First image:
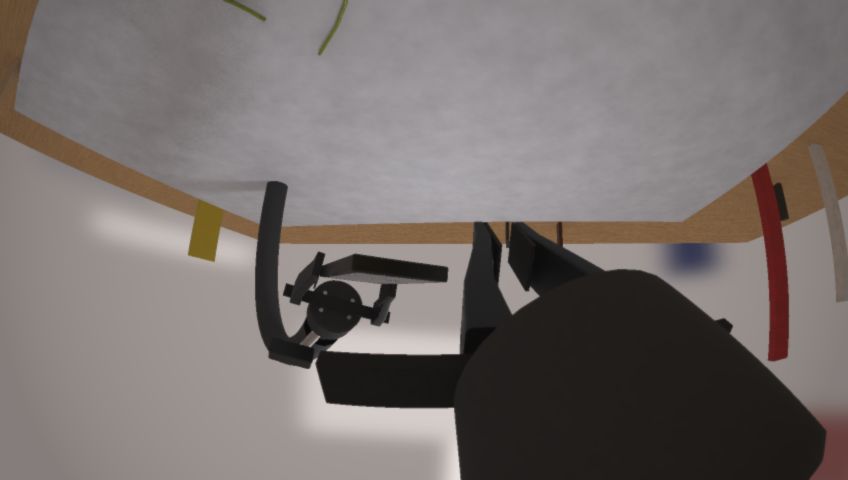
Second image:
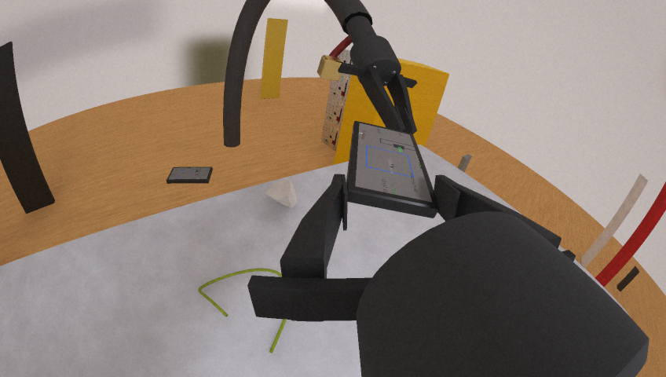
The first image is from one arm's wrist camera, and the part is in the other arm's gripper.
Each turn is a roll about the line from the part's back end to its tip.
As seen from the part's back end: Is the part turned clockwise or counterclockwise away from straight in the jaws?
Clockwise

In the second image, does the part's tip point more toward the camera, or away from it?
Away

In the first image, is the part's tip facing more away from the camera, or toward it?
Toward
